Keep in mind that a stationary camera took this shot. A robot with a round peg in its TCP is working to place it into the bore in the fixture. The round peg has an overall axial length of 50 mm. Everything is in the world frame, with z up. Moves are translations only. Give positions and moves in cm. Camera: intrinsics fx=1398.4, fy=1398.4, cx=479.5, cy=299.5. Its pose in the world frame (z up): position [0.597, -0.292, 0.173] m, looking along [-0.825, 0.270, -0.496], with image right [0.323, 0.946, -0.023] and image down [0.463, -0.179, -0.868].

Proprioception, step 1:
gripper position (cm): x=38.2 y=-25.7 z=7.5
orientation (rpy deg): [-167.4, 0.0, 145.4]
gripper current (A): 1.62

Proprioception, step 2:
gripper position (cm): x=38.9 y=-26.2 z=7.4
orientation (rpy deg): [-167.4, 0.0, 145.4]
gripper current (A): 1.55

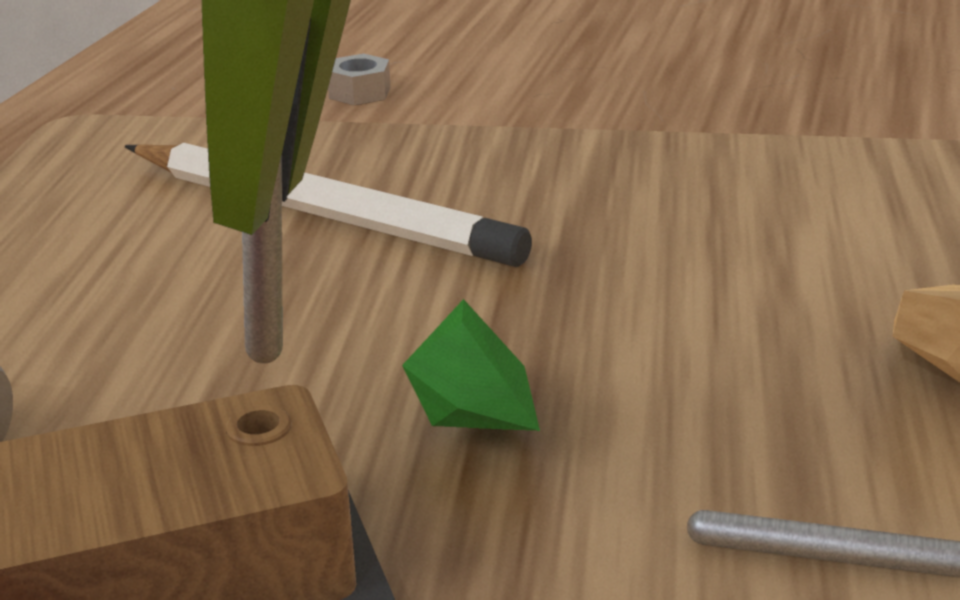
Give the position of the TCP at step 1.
x=38.2 y=-25.7 z=7.5

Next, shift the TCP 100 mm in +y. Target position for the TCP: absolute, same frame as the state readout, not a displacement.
x=38.9 y=-16.2 z=7.4

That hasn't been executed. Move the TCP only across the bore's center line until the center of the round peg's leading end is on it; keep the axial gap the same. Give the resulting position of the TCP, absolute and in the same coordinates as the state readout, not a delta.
x=38.7 y=-26.4 z=7.4
